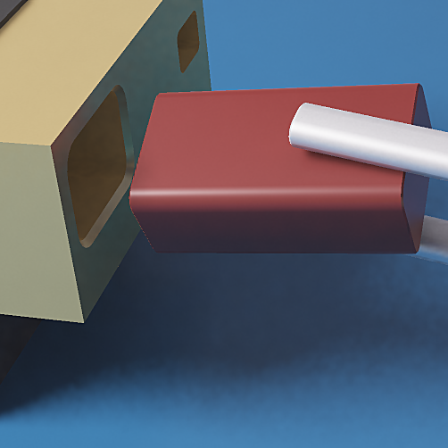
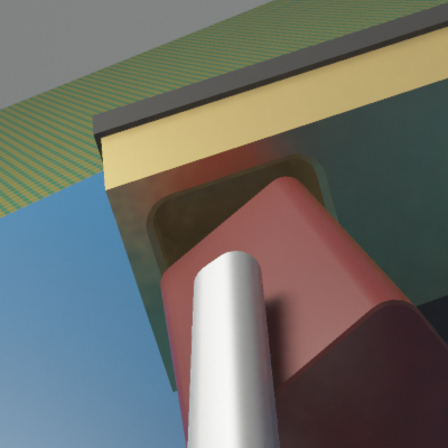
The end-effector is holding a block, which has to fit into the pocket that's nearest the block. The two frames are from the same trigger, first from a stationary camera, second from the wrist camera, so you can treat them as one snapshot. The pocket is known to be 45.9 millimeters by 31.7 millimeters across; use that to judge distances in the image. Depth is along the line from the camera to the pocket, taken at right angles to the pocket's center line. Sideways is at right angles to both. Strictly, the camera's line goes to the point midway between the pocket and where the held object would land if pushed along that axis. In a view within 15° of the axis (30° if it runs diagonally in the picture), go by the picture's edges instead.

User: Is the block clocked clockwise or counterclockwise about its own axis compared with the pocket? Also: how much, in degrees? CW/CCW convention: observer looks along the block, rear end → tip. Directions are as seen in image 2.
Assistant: counterclockwise, 22 deg

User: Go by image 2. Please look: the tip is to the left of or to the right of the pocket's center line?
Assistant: left

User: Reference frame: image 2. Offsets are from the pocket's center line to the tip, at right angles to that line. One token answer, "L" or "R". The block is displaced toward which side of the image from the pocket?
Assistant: L

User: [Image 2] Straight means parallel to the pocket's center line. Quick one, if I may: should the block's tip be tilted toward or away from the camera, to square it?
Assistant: Toward
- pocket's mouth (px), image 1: (102, 165)
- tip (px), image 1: (158, 173)
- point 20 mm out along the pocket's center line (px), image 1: (164, 169)
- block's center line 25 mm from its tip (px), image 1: (236, 171)
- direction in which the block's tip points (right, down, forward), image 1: [-0.95, -0.02, 0.31]
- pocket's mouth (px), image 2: (246, 235)
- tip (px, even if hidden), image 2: (257, 268)
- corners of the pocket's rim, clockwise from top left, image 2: (147, 209), (312, 154), (341, 259), (181, 314)
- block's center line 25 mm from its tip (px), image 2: (277, 307)
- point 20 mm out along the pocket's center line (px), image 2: (262, 267)
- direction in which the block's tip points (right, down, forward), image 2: [-0.12, -0.08, 0.99]
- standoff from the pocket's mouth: 18 mm
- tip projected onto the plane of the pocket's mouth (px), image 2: (243, 238)
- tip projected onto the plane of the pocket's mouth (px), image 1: (101, 168)
